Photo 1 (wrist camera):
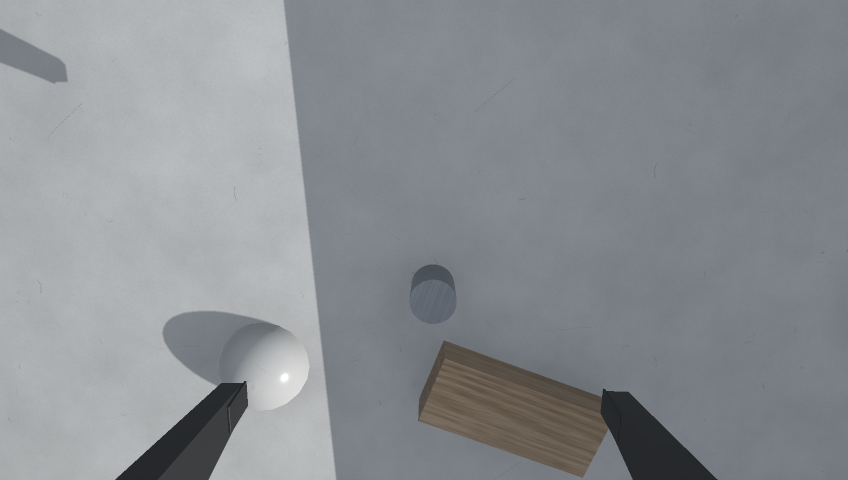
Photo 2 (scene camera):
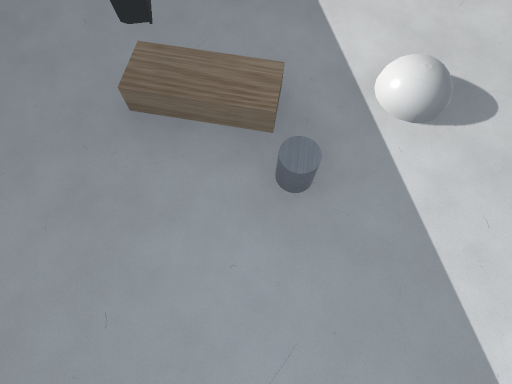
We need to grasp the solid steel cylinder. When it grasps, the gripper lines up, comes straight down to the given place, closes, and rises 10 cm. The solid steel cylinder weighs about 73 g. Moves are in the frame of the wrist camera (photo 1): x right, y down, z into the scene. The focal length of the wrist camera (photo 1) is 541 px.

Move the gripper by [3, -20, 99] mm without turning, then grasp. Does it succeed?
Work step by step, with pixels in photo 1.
Open fingertips: [319, 294] and [541, 299]
Their height above the table: 12 mm
Way in: clear.
The fingers overlap it by 13 mm from their tips.
Width at the pads: 21 mm
Once gripped, the pads press on it head-on.
Weight: about 73 g
Center of mass: [432, 293], 2 mm horizontally from the middle of where it's gripped
The pads can hold that.
Answer: Yes.

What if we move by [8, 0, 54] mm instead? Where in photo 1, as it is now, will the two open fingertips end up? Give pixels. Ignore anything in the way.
[309, 355] and [576, 361]

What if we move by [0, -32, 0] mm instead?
[247, 288] and [601, 296]

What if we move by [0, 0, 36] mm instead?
[278, 366] and [570, 372]

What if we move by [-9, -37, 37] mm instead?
[256, 267] and [545, 273]

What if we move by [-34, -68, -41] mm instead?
[43, 151] and [511, 160]

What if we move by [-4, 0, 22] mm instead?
[256, 375] and [568, 382]

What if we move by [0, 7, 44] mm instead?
[284, 378] and [564, 384]
